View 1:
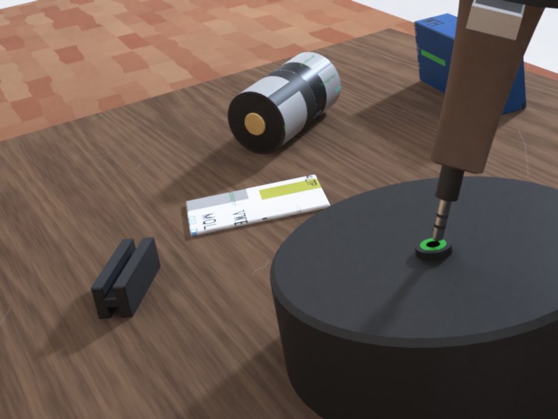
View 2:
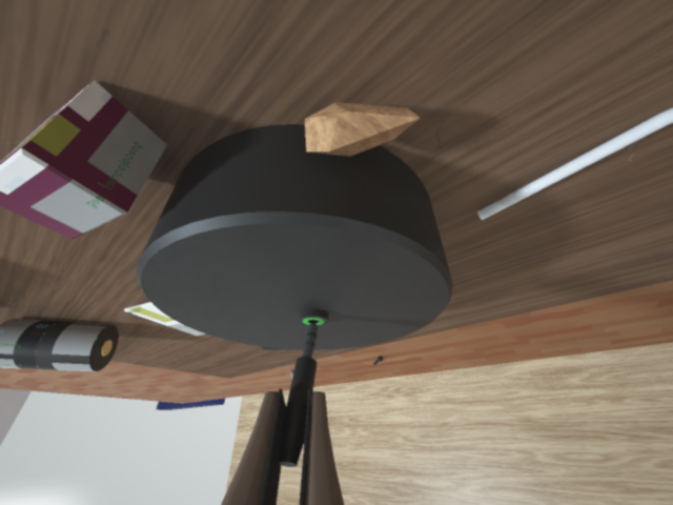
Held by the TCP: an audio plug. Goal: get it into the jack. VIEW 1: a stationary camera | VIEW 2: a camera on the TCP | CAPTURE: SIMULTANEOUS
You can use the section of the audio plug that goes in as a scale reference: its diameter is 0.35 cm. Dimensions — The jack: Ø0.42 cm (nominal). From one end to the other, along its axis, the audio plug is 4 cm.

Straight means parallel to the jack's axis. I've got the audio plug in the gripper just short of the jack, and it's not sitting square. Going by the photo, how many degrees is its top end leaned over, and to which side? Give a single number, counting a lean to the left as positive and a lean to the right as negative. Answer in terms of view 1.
-17°
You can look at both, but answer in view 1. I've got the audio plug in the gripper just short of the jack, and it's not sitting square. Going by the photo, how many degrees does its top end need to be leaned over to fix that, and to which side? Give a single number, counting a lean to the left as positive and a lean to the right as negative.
17°
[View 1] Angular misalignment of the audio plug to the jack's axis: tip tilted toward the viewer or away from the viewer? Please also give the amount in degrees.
2° toward
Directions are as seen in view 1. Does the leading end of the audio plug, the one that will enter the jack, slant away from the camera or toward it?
toward
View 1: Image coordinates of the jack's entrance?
[433, 244]
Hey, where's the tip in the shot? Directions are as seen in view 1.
[436, 239]
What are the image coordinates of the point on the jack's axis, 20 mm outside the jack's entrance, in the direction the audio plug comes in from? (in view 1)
[426, 183]
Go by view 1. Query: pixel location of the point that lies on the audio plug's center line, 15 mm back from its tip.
[447, 193]
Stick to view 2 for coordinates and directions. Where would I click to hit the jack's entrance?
[313, 321]
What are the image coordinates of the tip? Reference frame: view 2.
[313, 325]
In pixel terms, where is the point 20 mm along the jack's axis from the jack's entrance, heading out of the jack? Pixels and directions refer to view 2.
[310, 381]
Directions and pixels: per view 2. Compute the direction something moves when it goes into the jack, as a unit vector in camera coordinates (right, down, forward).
[0.00, -0.83, 0.56]
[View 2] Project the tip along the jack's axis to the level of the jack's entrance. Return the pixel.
[313, 320]
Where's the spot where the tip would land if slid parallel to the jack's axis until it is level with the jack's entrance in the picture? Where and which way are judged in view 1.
[437, 244]
